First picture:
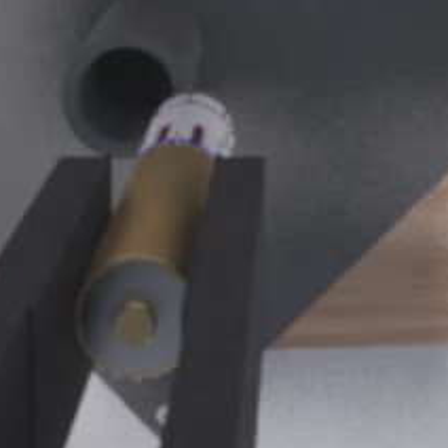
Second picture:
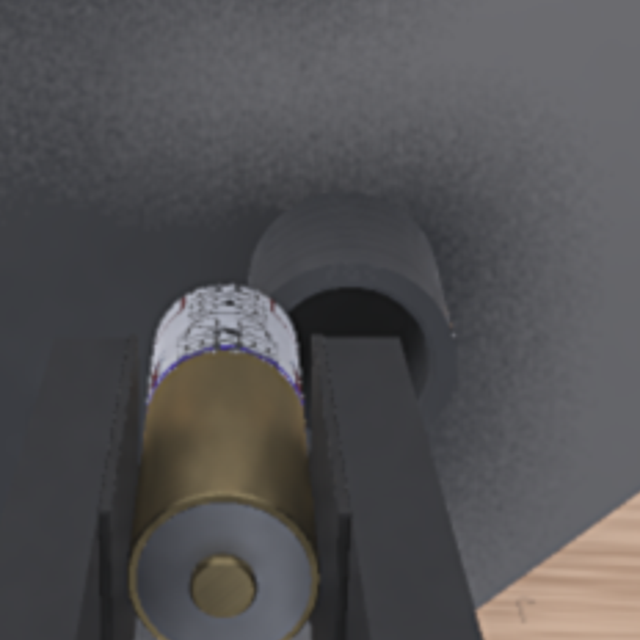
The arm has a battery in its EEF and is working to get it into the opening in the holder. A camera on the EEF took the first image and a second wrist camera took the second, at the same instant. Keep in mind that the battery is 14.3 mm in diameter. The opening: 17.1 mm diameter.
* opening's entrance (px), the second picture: (347, 365)
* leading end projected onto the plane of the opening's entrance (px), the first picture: (195, 117)
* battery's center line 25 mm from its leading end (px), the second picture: (224, 447)
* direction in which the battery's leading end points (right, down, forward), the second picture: [0.08, -0.40, 0.91]
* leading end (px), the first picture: (192, 134)
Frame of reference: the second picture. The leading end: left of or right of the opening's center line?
left
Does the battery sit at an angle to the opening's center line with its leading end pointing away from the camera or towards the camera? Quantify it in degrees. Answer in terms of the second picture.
0°
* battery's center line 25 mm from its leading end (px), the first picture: (169, 208)
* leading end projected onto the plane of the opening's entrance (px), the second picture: (228, 327)
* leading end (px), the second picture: (225, 350)
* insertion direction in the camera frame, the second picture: [0.13, -0.41, 0.91]
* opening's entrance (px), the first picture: (125, 95)
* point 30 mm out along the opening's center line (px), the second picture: (354, 484)
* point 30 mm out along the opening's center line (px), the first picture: (91, 173)
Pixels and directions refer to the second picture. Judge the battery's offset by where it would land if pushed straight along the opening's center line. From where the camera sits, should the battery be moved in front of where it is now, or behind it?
behind
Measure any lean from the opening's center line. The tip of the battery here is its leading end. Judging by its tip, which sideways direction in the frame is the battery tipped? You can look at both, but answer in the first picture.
Right
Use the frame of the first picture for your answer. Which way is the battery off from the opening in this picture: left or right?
right
